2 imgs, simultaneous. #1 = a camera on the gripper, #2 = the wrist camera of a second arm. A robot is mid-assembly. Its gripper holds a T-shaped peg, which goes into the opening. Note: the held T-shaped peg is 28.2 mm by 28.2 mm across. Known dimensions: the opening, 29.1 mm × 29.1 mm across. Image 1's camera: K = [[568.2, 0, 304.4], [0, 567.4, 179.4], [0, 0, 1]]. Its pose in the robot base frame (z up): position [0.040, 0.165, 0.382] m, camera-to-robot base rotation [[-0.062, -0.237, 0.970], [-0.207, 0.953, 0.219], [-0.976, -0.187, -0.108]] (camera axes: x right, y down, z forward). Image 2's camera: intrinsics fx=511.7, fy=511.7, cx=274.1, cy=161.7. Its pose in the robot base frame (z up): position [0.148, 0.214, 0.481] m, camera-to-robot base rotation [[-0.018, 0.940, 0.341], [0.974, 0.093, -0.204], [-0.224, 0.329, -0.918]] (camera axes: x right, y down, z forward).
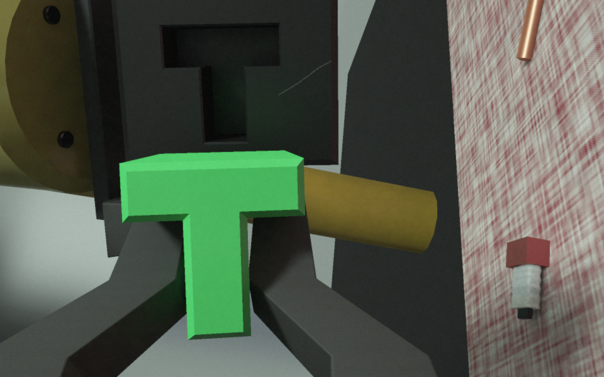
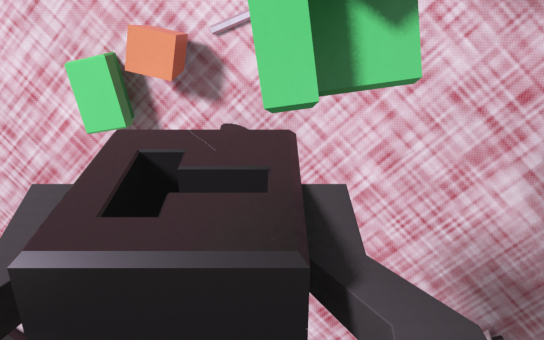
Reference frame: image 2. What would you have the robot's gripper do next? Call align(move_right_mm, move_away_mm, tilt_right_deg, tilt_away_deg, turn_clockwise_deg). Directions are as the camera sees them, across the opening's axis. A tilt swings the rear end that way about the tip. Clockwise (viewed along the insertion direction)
align(-28.4, -1.6, 8, -7, 0)
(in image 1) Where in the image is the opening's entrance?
[222, 85]
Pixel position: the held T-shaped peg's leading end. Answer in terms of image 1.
[225, 212]
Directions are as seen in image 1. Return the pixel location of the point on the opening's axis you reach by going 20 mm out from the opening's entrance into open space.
[208, 90]
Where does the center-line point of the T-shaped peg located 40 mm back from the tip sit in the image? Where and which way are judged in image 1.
[217, 245]
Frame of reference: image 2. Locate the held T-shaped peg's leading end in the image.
[340, 90]
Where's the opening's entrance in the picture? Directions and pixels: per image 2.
[195, 178]
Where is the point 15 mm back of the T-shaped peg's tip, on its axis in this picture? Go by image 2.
[332, 8]
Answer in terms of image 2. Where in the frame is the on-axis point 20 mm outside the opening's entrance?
[187, 80]
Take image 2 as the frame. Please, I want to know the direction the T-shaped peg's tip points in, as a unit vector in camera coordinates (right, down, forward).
[0.14, 0.95, 0.29]
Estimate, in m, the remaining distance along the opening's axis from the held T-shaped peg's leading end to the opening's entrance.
0.018 m
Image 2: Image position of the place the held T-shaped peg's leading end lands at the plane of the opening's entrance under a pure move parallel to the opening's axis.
[335, 174]
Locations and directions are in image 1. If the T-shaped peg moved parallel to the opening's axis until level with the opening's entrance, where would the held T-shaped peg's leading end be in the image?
[235, 193]
